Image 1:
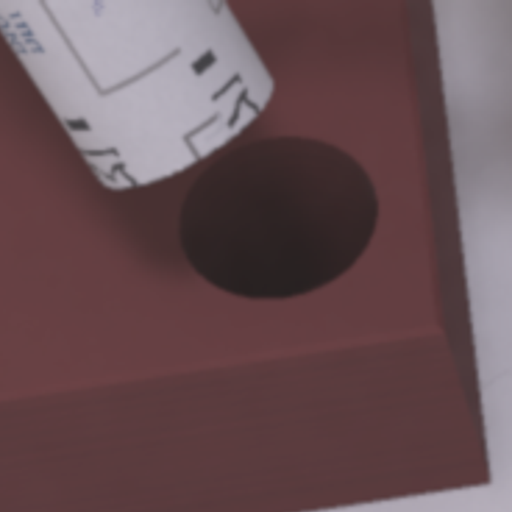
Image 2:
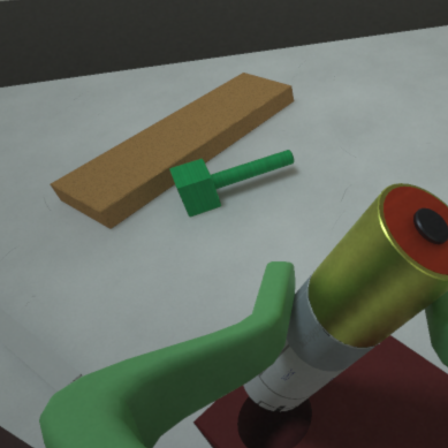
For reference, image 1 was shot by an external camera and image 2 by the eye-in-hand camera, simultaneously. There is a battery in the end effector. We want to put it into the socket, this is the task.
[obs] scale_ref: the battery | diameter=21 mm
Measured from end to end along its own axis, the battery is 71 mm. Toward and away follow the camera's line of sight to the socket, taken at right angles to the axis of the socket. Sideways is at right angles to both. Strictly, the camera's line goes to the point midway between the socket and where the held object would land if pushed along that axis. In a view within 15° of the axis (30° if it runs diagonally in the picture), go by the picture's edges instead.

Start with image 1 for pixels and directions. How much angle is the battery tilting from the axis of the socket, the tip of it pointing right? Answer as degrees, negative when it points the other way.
11
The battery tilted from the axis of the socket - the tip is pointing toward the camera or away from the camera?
toward
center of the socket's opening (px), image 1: (278, 217)
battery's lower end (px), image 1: (188, 132)
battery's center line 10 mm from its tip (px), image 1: (135, 50)
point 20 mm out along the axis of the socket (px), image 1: (234, 98)
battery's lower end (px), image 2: (277, 373)
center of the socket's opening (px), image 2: (274, 416)
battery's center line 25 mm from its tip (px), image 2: (316, 335)
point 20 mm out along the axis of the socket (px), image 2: (261, 385)
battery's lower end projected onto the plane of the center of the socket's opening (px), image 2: (286, 400)
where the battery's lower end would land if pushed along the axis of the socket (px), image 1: (227, 231)
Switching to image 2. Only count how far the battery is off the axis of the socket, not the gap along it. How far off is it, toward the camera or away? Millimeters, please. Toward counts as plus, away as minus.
-3.1 mm
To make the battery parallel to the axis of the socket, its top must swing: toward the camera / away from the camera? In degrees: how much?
20° away
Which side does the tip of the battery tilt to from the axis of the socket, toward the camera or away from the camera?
away
